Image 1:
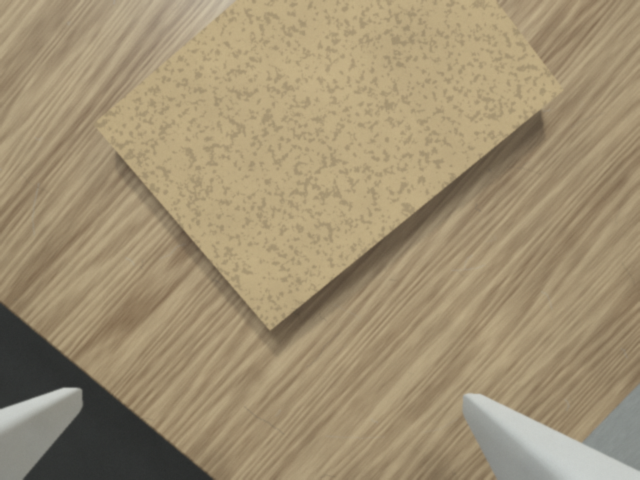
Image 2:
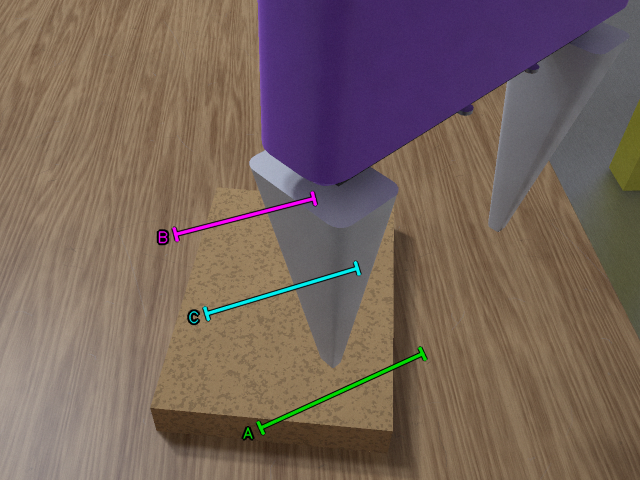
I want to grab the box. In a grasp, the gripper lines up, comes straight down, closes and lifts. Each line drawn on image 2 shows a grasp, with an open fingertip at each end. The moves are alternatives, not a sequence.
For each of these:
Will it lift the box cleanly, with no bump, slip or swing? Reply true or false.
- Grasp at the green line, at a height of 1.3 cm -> false
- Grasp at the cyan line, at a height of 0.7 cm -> false
